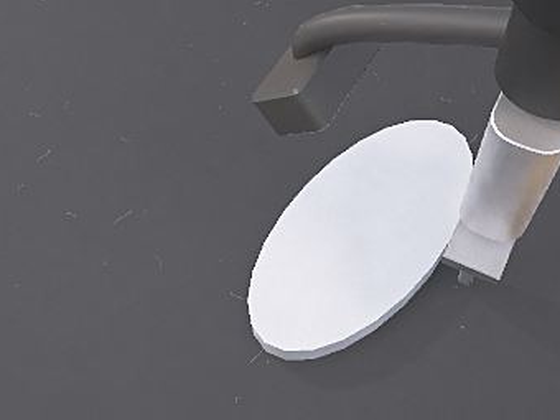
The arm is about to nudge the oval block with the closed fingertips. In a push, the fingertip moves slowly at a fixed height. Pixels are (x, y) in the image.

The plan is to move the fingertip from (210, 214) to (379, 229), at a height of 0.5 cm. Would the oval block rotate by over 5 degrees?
No.
